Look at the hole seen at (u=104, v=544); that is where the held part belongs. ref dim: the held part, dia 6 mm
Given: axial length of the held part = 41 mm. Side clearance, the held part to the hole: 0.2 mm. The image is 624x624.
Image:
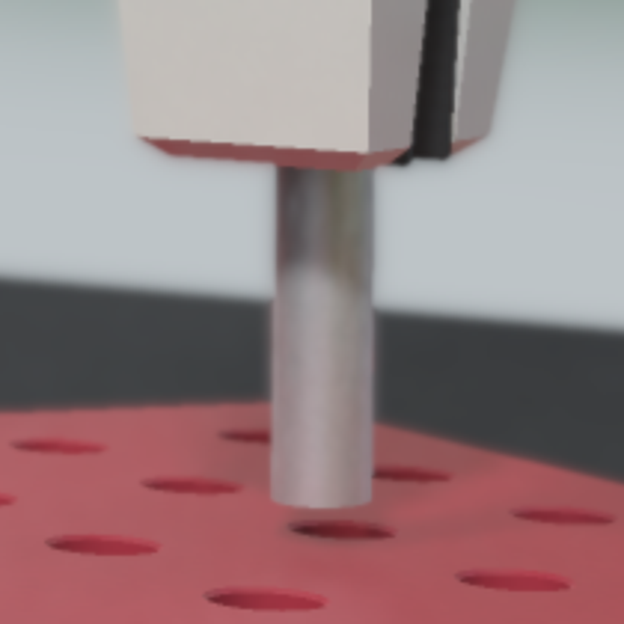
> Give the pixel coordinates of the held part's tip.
(321, 498)

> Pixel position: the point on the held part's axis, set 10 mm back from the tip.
(323, 330)

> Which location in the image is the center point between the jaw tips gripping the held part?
(317, 157)

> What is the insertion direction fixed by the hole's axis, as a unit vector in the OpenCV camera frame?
[-0.05, 0.99, 0.15]

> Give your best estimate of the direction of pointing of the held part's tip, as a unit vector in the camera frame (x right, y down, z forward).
[0.00, 0.98, 0.17]

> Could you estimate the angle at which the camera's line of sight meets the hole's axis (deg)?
80 degrees

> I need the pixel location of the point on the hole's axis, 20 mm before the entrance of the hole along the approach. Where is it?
(119, 201)

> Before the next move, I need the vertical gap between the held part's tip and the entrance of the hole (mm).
2.7 mm

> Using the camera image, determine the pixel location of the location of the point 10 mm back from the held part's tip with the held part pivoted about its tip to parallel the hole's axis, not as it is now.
(330, 330)

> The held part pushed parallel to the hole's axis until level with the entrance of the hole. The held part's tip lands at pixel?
(318, 543)

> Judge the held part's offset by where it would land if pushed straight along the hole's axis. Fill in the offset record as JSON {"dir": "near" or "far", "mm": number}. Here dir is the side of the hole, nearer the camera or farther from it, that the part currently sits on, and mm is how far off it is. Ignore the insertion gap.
{"dir": "far", "mm": 4.1}

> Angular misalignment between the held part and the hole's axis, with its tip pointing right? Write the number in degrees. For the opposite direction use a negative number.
2

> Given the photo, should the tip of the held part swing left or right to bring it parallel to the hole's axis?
Left
